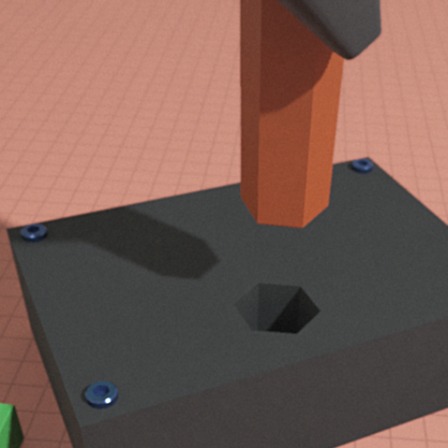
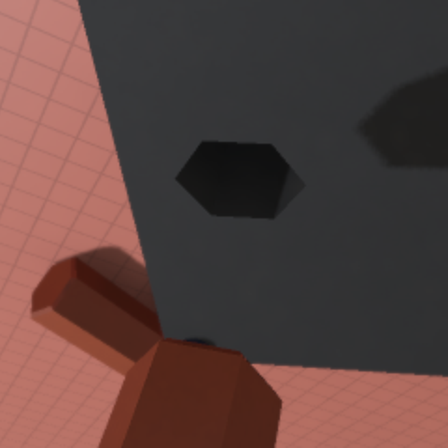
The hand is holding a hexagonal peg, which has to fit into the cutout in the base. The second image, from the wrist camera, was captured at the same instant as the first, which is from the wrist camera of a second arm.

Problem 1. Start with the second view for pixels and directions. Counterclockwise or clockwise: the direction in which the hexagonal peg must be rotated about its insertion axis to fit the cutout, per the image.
counterclockwise
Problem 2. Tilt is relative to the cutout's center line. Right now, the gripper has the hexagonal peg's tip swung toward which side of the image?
Right
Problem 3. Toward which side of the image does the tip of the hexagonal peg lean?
Right
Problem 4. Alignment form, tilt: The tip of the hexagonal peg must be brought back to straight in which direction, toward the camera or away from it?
The tip must be brought back 2° toward the camera.
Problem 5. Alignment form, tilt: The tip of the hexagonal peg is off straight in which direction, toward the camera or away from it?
The tip is off straight by 2° away from the camera.
